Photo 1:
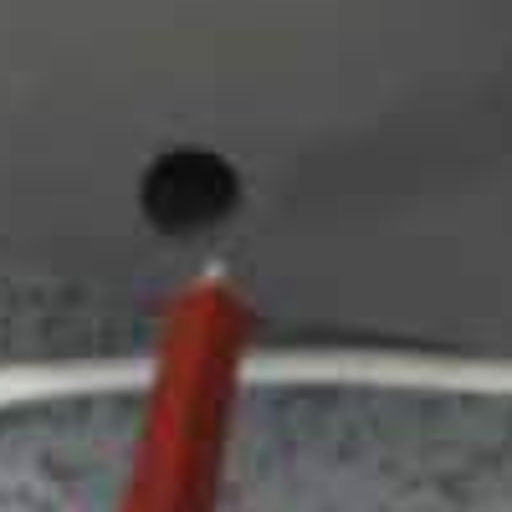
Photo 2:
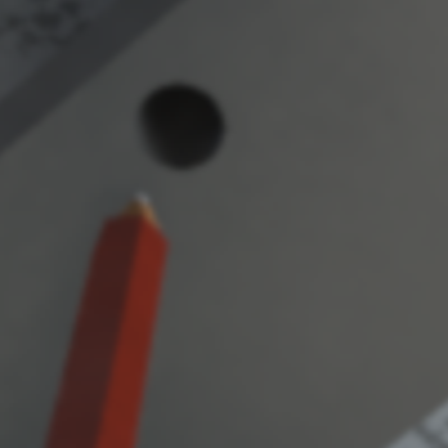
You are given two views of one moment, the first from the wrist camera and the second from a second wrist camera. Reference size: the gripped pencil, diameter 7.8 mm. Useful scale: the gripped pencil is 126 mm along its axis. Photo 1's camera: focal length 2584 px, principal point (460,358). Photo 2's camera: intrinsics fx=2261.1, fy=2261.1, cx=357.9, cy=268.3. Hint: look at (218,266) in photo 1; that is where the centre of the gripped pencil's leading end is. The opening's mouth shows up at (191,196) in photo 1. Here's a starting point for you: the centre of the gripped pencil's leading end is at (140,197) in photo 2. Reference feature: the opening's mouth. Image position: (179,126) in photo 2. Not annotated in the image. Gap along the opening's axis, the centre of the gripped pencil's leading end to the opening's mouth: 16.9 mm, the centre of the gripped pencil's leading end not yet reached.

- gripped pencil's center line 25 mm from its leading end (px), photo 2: (122,288)
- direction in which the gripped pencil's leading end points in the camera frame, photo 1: [-0.02, -0.38, 0.93]
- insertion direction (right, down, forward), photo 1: [-0.04, -0.40, 0.92]
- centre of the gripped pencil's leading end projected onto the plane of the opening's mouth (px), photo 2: (156,145)
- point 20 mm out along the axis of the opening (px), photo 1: (178,271)
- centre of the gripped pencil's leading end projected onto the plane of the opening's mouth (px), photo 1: (226,203)
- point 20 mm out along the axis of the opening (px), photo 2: (162,187)
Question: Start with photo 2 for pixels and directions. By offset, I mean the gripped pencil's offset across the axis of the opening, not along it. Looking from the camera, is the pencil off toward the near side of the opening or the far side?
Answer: Far side
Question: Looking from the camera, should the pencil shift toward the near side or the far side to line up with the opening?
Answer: Near side
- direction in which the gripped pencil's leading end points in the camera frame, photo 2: [-0.02, -0.38, 0.93]
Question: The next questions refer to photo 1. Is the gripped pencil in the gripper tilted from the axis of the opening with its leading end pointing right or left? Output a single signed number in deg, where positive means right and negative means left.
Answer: +1
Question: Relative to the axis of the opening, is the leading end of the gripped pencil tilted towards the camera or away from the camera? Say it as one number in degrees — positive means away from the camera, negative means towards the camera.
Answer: +1
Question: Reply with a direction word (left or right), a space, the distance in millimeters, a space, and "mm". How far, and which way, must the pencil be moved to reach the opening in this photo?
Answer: left 3.5 mm
